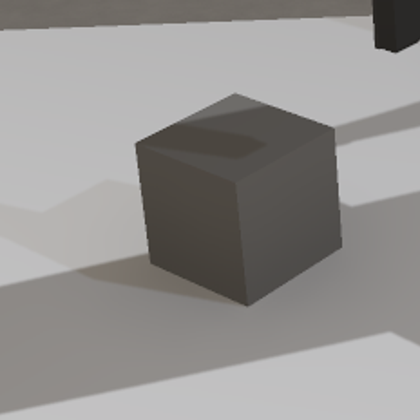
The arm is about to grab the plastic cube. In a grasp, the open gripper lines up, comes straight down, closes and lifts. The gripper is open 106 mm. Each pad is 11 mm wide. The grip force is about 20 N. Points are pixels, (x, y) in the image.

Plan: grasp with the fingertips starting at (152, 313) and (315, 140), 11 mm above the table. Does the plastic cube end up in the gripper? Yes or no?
Yes
